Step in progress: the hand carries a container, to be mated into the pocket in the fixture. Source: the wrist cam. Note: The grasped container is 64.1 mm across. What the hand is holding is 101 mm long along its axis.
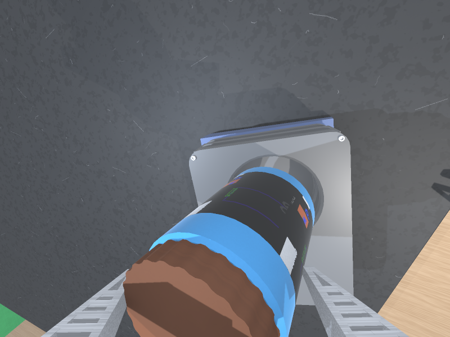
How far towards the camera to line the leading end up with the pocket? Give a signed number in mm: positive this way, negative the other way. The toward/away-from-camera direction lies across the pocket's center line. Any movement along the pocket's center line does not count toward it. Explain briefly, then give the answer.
Leading end at (267, 207), pocket at (272, 200)
Gap along the axis ≈ 14.6 mm
Pushed straight in, it lands at (267, 199)
Its miss has a component of 1.7 px nearer to the camera
Scale that way ≈ 1.15 px/mm
Offset = 1.7 / 1.15 = 1.5 mm
=> -1.5
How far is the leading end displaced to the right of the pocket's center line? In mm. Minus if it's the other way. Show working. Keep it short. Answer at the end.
Leading end at (267, 207), pocket at (272, 200)
Gap along the axis ≈ 14.6 mm
Pushed straight in, it lands at (267, 199)
Its miss has a component of 4.5 px to the left
Scale that way ≈ 1.29 px/mm
Offset = 4.5 / 1.29 = 3.5 mm
=> -3.5
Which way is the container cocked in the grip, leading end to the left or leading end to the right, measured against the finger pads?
right
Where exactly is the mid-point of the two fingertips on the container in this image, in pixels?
(220, 270)
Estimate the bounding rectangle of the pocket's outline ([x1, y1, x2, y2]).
[227, 156, 320, 239]
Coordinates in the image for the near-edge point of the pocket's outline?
(271, 156)
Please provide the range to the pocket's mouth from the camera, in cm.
18.0 cm
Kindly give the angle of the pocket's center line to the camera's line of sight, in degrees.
26 degrees
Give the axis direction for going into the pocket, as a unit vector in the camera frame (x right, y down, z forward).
[0.20, -0.30, 0.93]
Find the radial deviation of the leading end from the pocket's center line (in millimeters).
3.8 mm
